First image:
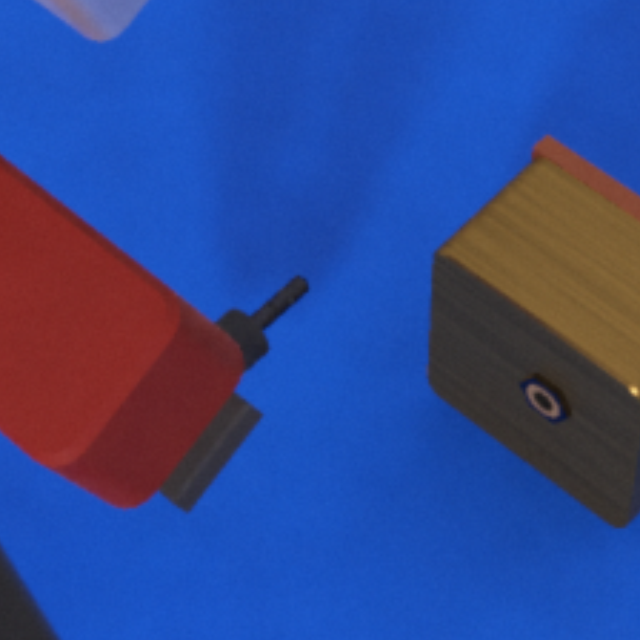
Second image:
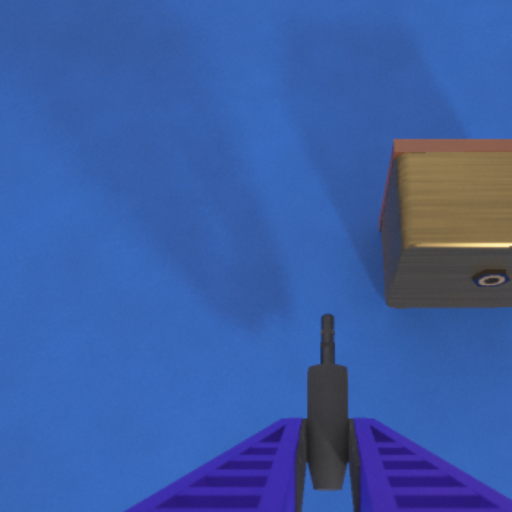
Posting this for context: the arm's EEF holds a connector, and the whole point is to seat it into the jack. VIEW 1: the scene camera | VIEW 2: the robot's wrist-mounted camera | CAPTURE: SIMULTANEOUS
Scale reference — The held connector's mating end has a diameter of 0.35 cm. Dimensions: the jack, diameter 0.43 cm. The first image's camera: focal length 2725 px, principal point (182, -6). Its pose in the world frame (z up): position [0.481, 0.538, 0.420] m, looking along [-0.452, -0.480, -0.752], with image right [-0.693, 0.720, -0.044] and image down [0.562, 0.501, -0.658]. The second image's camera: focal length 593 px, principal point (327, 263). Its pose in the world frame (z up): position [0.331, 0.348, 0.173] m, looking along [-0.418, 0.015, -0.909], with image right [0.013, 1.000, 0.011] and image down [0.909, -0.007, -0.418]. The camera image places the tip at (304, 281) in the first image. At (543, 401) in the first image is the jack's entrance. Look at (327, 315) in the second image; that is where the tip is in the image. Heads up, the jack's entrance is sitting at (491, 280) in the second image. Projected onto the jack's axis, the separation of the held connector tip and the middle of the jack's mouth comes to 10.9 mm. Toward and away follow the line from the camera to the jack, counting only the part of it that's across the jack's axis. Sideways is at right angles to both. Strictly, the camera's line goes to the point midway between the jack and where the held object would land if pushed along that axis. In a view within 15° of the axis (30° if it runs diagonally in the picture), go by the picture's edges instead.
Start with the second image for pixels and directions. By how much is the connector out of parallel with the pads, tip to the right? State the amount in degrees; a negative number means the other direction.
0
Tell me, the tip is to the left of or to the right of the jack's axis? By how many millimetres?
43.4 mm left
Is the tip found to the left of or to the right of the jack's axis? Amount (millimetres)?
43.4 mm left
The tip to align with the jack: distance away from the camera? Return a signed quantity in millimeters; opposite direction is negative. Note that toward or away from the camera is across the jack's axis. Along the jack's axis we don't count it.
+11.0
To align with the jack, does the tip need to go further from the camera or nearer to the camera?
further
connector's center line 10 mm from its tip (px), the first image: (264, 317)
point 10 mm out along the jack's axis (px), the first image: (505, 438)
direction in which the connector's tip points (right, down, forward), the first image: [0.70, -0.56, 0.45]
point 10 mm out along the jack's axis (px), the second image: (496, 315)
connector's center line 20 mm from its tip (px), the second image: (327, 393)
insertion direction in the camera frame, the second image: [-0.01, -0.91, 0.42]
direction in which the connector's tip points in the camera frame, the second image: [0.00, -0.91, 0.42]
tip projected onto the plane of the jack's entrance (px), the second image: (327, 276)
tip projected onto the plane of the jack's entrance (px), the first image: (345, 244)
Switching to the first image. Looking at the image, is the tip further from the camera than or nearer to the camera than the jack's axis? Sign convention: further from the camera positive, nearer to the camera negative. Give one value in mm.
+14.0
